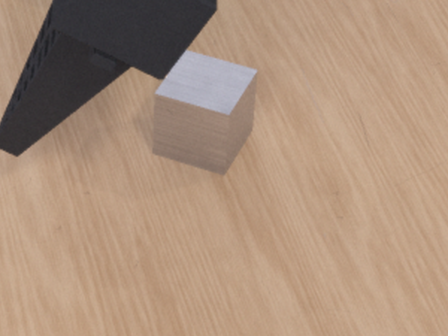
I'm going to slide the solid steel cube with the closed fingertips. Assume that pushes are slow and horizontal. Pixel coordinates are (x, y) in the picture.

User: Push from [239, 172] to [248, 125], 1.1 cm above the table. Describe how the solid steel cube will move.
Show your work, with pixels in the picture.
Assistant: In the picture, it goes mostly up.
The center of mass is at [204, 112]. Projected to the push's height, it's at [203, 126].
The push's line passes right of the center of mass.
Pushing up, right of the center of mass, turns it counterclockwise.
Answer: It slides, and turns counterclockwise by about 10° (seen from above).
